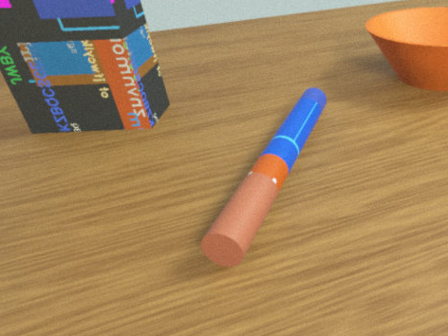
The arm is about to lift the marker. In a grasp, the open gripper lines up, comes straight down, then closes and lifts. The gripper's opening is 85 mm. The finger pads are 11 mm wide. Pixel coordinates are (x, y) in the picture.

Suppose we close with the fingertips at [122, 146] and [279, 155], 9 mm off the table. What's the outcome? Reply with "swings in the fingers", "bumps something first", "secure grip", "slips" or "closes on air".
bumps something first
